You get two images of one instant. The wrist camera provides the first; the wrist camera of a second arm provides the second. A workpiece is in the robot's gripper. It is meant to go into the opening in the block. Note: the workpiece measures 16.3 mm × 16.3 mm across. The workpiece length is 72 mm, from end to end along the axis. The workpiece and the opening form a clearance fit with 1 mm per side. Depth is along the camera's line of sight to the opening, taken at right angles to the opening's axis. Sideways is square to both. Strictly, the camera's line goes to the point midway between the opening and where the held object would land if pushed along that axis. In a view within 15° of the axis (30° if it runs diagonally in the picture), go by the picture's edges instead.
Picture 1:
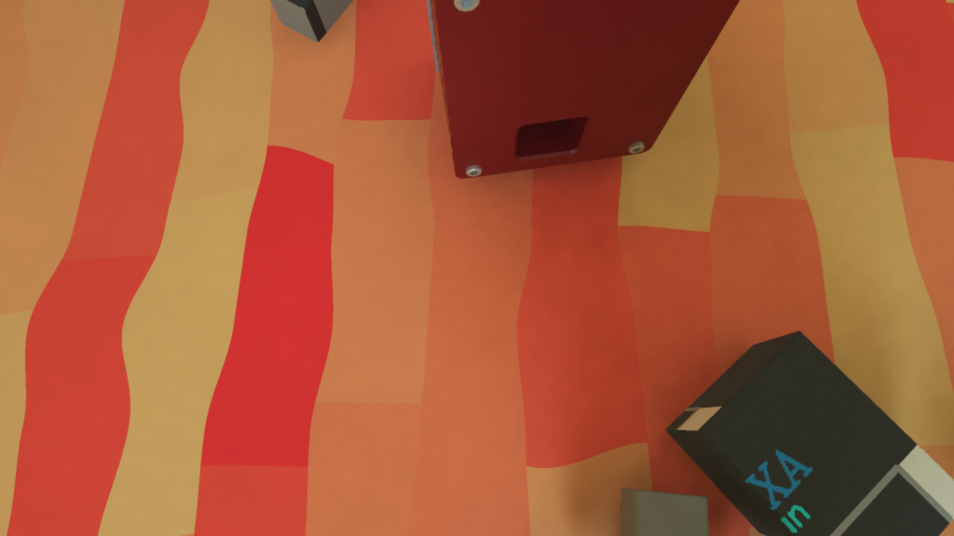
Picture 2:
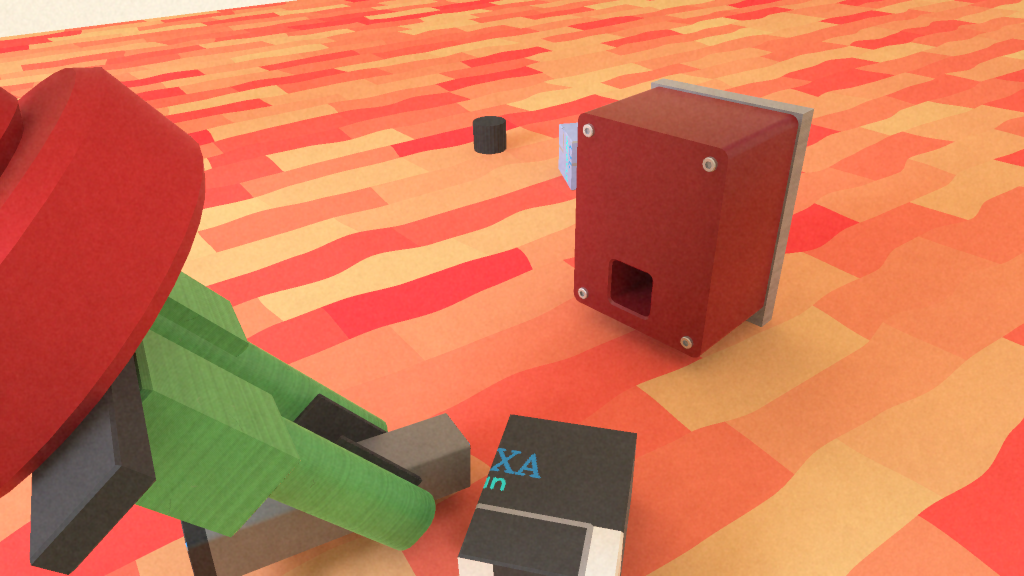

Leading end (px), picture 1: (661, 492)
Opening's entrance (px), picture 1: (550, 140)
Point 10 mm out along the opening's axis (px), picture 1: (557, 173)
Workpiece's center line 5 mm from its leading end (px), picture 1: (662, 514)
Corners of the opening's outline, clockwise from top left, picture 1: (519, 127), (589, 117), (578, 151), (515, 160)
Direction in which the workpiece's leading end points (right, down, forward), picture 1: [0.09, -0.93, 0.34]
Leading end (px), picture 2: (458, 449)
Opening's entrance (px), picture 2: (629, 289)
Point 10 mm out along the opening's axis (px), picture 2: (612, 299)
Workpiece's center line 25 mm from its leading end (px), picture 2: (374, 479)
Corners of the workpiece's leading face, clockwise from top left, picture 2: (445, 410), (471, 444), (471, 488), (446, 453)
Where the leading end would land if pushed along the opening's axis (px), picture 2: (651, 319)
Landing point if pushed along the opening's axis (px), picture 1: (583, 150)
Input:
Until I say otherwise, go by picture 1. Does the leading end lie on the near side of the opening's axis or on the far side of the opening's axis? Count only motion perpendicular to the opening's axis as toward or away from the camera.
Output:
Far side
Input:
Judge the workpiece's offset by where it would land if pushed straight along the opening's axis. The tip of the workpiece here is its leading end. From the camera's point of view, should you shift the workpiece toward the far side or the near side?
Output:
The near side
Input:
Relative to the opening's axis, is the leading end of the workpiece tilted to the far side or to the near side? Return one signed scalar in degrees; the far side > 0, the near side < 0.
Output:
7
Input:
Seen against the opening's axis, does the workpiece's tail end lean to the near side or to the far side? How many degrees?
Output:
7 degrees to the near side
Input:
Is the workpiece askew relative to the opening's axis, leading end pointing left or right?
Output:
Right
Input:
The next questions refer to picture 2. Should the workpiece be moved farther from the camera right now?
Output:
Yes
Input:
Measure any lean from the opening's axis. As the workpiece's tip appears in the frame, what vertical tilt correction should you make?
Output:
Tip tilted up
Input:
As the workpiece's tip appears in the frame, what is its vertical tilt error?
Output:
Tip tilted down
